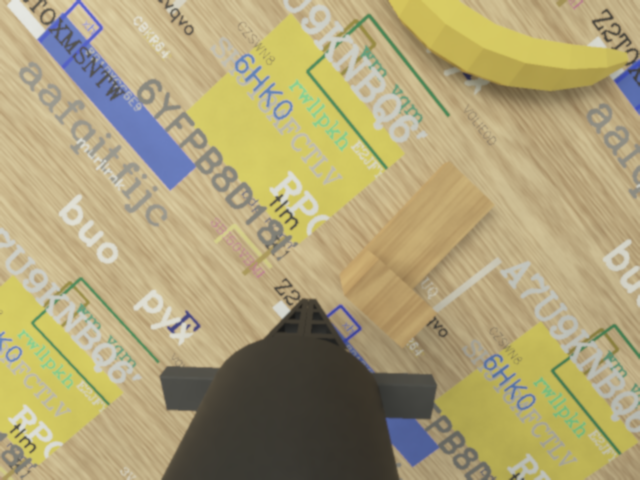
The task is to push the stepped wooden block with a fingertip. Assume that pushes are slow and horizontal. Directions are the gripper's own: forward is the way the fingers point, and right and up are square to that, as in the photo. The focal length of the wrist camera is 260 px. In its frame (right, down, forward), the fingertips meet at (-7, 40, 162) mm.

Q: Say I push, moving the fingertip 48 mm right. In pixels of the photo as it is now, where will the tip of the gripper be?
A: (385, 305)

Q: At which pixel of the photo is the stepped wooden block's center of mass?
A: (397, 267)

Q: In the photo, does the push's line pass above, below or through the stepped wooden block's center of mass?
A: Below it

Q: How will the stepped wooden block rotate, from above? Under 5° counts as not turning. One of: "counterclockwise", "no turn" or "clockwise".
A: counterclockwise
